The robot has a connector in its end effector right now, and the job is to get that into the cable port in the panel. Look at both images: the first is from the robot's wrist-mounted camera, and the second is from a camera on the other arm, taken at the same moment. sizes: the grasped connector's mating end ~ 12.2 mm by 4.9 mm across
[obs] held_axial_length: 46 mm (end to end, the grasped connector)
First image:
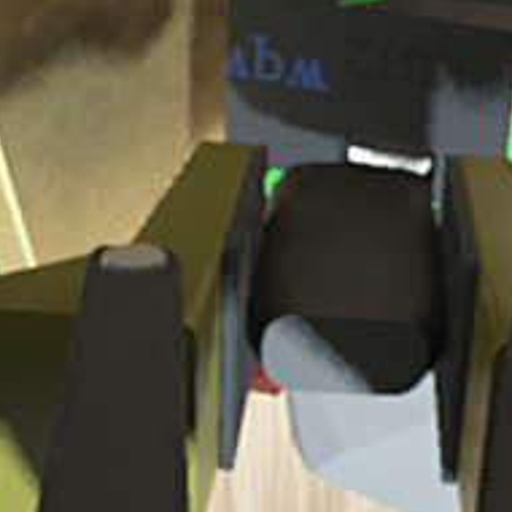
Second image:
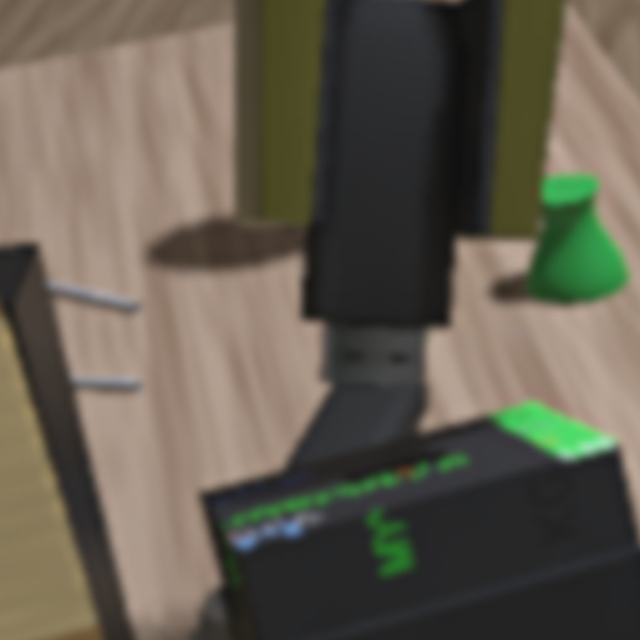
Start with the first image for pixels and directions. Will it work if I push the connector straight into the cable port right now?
No. Swing the connector's tail end 18° left and 3° down in the image, pivoting on its tip. Shift the connector 0.8 mm down in the image. Then push it straight in.

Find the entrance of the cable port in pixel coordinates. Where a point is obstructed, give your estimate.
[385, 162]

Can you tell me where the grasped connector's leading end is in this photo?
[354, 182]

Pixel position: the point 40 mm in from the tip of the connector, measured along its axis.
[346, 327]

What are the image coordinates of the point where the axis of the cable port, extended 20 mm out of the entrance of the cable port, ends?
[329, 220]

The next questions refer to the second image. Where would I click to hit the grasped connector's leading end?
[371, 385]

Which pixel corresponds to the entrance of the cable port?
[396, 467]

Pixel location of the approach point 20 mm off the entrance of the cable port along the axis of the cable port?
[357, 303]

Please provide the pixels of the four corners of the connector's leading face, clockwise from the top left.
[316, 381], [417, 387], [426, 388], [323, 383]

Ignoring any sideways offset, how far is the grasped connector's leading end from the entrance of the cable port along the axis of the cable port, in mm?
10.1 mm

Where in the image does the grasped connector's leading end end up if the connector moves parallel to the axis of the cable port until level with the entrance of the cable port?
[391, 467]

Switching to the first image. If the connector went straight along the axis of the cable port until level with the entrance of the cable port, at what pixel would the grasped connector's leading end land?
[381, 155]
